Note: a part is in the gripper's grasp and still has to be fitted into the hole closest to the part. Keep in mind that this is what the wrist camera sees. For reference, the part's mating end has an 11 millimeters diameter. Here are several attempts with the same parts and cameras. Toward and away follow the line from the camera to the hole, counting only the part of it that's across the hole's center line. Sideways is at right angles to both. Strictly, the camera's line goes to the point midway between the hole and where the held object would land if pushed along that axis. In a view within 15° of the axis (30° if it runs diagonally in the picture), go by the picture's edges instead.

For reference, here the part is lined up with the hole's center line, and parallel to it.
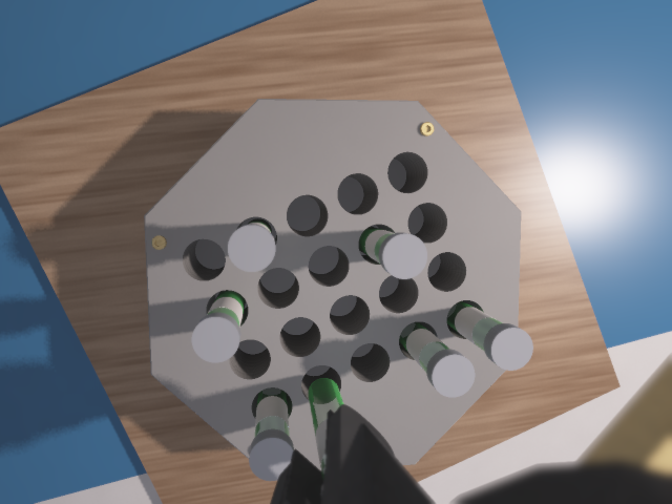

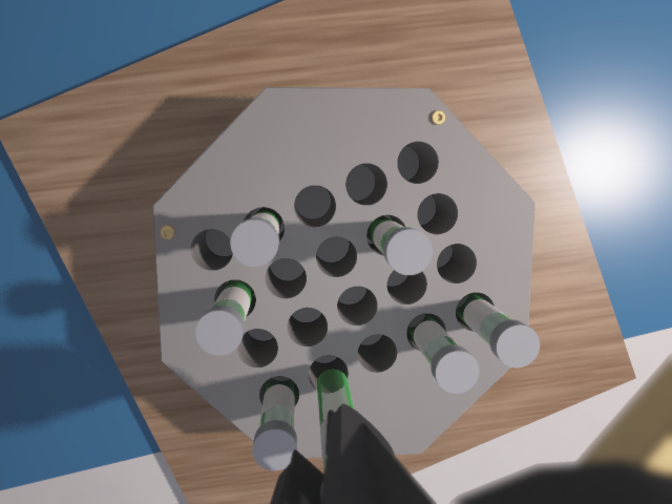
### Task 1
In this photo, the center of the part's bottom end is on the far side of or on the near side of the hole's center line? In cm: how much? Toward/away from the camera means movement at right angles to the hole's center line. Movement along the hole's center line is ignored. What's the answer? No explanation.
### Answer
0.00 cm
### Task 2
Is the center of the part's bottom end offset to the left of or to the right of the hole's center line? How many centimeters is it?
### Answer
right, 0.09 cm
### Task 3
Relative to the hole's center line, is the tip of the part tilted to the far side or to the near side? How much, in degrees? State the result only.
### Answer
far side, 0.1°
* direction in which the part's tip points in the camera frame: [-0.07, -0.15, 0.99]

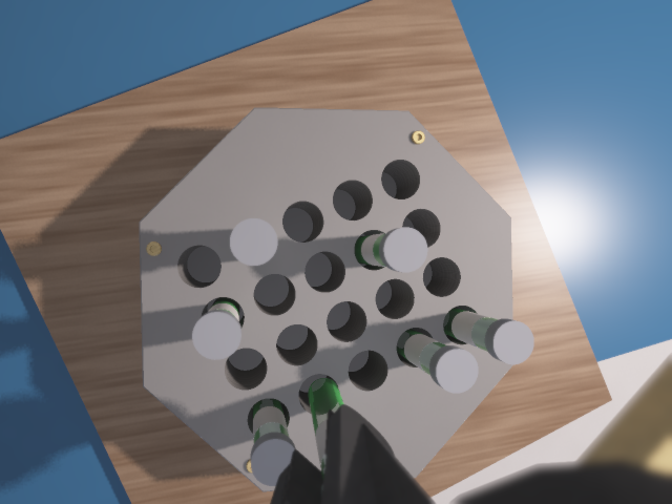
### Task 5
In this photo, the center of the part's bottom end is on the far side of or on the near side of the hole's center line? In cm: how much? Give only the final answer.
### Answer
near side, 0.09 cm
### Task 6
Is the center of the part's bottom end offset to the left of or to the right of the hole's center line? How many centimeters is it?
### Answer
right, 0.17 cm
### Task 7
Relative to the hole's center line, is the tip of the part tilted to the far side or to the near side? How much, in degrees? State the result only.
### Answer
near side, 3.7°
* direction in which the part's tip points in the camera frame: [-0.12, -0.10, 0.99]

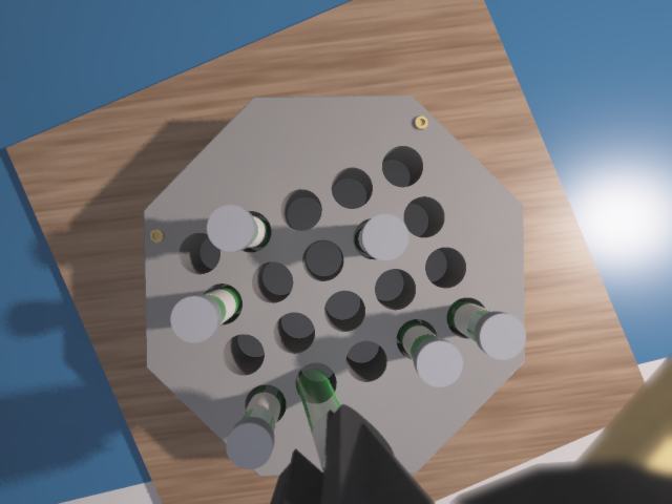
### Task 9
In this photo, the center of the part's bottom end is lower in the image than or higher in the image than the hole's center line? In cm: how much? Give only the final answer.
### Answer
higher, 0.11 cm
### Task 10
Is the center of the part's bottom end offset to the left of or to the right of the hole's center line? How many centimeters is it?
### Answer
left, 0.11 cm
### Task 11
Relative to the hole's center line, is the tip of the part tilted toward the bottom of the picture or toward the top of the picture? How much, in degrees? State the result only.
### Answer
up, 9.4°
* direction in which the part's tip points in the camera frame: [-0.19, -0.18, 0.97]

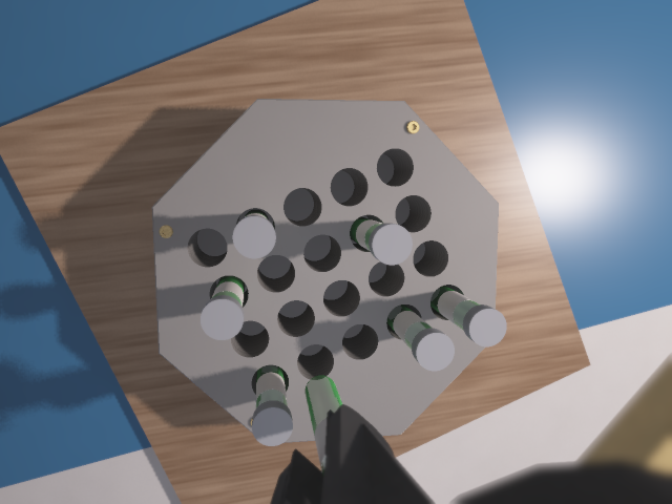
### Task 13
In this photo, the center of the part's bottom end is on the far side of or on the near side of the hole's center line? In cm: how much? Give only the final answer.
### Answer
far side, 0.08 cm
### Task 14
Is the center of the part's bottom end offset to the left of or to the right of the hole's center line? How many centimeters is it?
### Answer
left, 0.12 cm
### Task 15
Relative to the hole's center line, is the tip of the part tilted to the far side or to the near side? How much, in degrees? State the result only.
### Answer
far side, 0.1°
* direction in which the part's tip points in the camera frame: [-0.14, -0.12, 0.98]

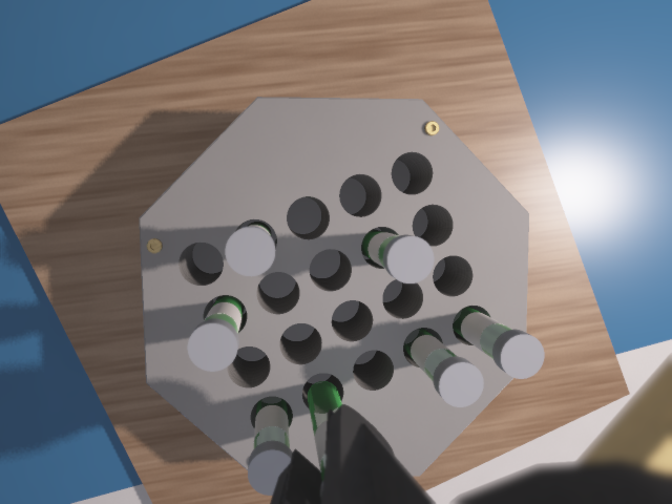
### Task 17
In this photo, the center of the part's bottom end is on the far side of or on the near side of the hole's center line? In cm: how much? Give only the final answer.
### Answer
far side, 0.05 cm
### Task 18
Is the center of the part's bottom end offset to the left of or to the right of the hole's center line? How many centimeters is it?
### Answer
left, 0.03 cm
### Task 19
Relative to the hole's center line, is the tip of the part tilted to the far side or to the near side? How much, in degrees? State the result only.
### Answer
far side, 0.6°
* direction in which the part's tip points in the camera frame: [-0.12, -0.08, 0.99]

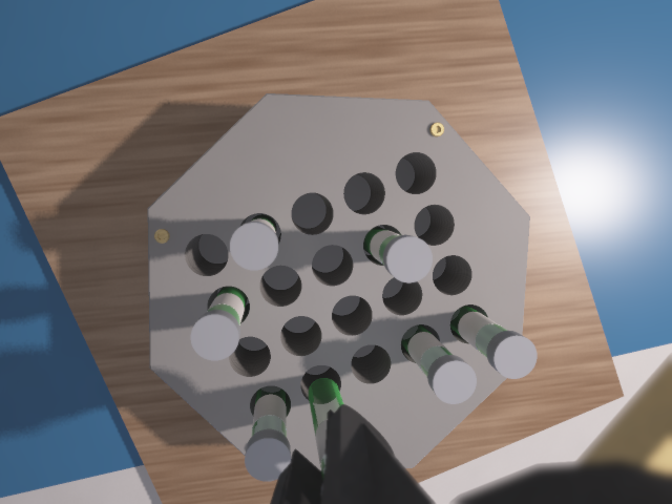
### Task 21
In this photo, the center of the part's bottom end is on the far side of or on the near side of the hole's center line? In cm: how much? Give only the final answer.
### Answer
far side, 0.06 cm
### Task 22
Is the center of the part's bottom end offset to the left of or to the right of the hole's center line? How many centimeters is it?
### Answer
right, 0.03 cm
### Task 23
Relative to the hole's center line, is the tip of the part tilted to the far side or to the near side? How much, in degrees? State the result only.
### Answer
far side, 0.7°
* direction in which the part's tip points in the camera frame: [-0.12, -0.10, 0.99]

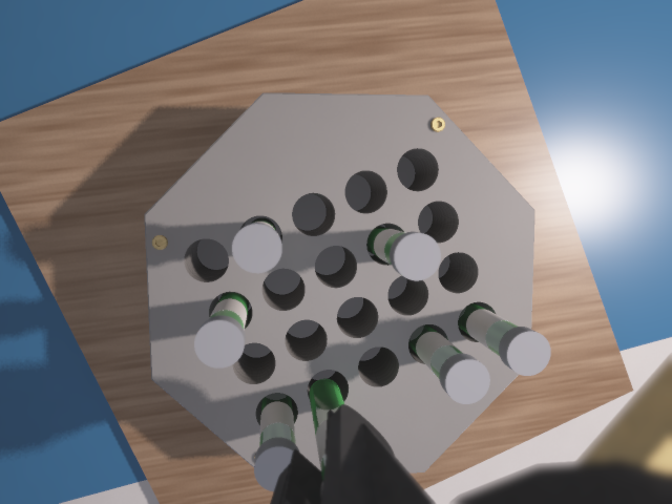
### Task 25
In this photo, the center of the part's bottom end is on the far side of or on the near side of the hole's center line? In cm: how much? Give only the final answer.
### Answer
far side, 0.06 cm
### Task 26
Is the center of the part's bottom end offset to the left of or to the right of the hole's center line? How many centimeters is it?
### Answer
left, 0.16 cm
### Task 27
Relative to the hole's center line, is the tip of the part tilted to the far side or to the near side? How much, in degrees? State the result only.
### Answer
far side, 0.5°
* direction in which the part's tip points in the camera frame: [-0.11, -0.09, 0.99]
